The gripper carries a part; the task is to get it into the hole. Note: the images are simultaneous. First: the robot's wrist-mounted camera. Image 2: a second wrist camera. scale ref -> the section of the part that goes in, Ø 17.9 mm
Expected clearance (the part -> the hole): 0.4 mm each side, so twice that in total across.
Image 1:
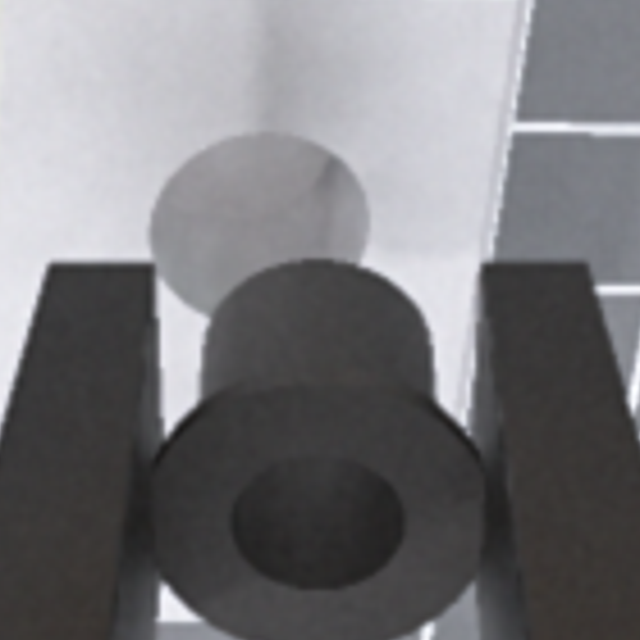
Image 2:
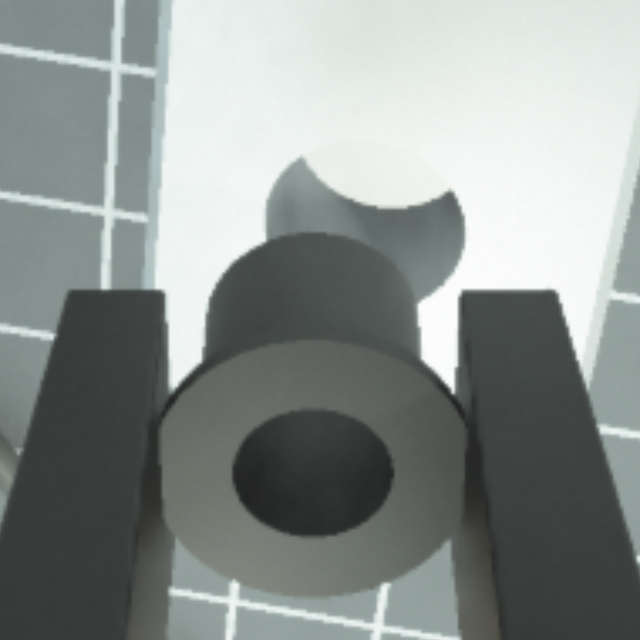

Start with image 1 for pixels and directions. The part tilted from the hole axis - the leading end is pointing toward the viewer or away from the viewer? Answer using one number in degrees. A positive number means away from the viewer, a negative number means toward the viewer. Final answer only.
-1
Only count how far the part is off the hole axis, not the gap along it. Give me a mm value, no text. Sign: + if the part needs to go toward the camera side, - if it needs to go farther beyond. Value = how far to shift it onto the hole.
2
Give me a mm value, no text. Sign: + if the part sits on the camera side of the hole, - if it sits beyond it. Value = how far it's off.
-2
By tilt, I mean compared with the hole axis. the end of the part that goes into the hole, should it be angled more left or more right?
left
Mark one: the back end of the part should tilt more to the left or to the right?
right
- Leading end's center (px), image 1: [317, 356]
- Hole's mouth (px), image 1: [260, 231]
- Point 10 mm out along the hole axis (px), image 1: [275, 291]
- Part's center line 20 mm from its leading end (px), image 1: [318, 520]
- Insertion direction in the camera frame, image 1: [-0.14, -0.48, 0.87]
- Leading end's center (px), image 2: [312, 324]
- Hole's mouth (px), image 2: [364, 229]
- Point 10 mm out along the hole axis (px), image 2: [350, 290]
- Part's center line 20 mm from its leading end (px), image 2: [312, 471]
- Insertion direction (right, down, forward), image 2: [0.14, -0.55, 0.83]
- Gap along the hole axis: 18 mm
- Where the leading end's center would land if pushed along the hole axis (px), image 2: [339, 212]
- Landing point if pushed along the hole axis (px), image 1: [287, 245]
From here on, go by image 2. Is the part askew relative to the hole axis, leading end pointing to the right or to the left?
Left
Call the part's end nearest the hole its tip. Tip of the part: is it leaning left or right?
Left.
